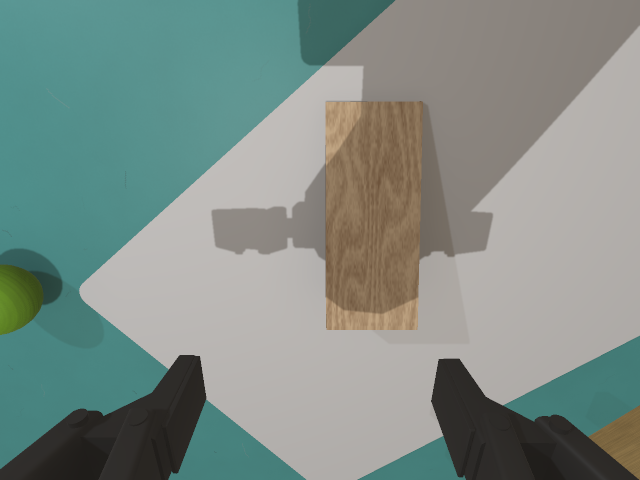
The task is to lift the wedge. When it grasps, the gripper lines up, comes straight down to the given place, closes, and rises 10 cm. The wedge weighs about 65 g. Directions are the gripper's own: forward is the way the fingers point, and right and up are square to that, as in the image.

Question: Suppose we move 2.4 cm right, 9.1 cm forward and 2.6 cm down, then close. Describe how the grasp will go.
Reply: It's held firmly, and lifts cleanly.

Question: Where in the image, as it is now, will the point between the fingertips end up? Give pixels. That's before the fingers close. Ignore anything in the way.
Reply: (360, 298)

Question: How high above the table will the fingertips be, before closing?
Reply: 0.8 cm

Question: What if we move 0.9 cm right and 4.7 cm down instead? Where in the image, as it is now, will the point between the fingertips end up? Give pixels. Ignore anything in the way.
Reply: (340, 473)

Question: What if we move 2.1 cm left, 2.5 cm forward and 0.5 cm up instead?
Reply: (265, 319)

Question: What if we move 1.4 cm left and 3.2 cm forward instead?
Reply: (285, 320)

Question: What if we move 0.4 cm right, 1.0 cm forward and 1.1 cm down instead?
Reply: (329, 381)

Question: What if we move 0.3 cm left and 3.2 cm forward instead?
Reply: (312, 320)

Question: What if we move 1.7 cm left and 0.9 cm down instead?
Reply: (268, 397)

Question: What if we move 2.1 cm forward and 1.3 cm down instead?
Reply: (319, 363)
